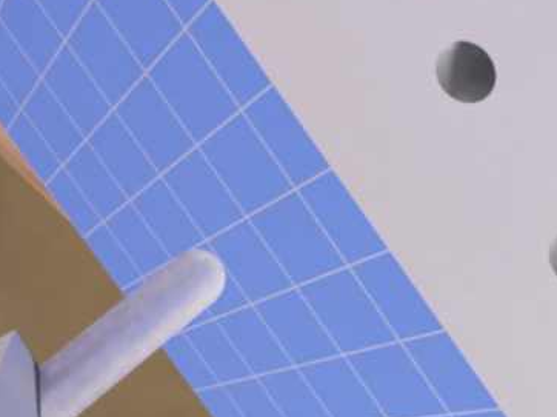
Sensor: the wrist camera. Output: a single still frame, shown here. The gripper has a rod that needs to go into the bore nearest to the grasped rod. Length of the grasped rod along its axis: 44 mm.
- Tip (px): [215, 262]
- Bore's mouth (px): [464, 72]
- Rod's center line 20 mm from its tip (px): [77, 375]
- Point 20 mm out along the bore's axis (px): [353, 163]
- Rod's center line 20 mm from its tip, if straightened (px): [77, 373]
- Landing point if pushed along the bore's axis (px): [459, 65]

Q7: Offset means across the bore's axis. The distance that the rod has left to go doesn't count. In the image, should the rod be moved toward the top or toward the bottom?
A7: Bottom

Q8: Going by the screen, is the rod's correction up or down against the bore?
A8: The correction is down on the screen.

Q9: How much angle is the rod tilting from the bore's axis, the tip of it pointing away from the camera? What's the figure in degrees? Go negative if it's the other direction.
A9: -1
